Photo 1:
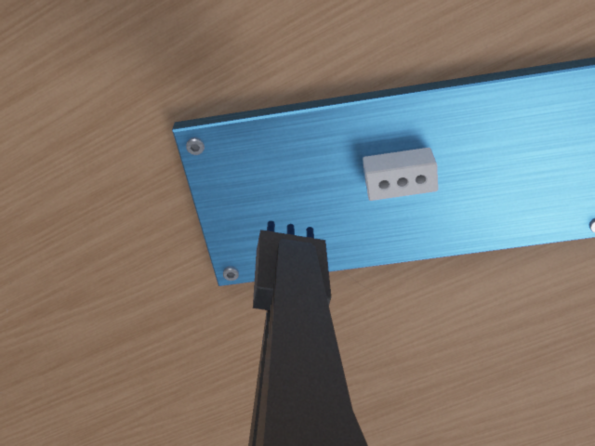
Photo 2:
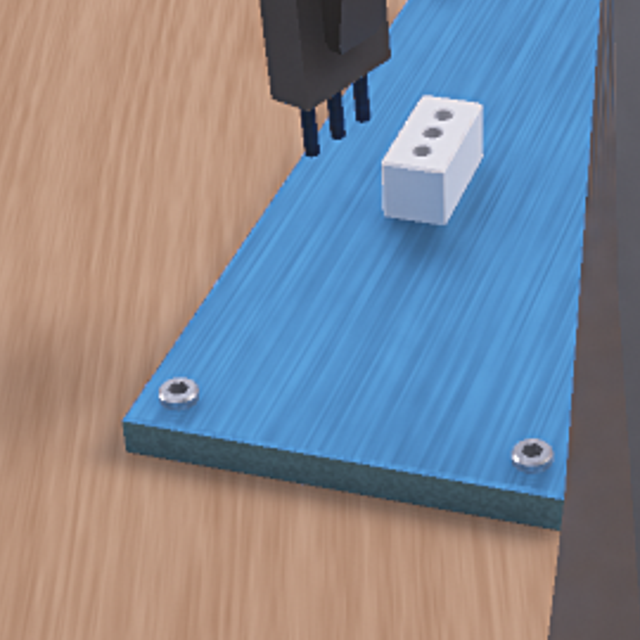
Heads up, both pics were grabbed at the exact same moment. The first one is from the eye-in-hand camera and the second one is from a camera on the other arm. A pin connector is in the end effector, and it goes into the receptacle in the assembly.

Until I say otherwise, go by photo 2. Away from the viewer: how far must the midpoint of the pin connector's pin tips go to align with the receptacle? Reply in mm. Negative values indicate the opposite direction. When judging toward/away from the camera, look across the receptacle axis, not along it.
28

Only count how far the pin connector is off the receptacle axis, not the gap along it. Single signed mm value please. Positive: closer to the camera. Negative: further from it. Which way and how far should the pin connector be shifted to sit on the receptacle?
-28

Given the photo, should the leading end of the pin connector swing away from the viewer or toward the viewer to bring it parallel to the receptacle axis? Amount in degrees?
Away, 2°

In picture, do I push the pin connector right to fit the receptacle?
Yes

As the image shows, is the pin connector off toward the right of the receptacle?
No

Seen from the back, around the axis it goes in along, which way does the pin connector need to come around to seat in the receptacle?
Counterclockwise

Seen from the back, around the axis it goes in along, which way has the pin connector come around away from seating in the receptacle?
Clockwise

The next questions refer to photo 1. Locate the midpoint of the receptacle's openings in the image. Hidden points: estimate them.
(402, 182)

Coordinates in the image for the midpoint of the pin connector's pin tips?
(290, 226)

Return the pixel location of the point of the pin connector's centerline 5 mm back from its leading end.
(290, 237)

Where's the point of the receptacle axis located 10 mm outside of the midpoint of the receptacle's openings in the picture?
(407, 202)

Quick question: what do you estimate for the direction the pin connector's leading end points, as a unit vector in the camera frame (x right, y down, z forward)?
[-0.01, -0.52, 0.86]

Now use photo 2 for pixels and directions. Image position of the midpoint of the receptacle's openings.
(432, 131)

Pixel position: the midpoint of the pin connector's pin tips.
(338, 135)

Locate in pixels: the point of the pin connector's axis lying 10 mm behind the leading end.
(331, 67)

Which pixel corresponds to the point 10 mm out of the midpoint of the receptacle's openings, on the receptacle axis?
(430, 71)

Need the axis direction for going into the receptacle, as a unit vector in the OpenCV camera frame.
[-0.01, 0.83, 0.56]

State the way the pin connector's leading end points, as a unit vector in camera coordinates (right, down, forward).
[0.03, 0.84, 0.53]

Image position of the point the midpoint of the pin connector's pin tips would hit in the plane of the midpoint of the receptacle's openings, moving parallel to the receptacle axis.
(345, 247)

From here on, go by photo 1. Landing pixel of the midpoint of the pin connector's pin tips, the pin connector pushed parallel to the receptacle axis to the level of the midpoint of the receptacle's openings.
(290, 191)

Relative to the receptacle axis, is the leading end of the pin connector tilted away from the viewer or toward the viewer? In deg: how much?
Away, 3°
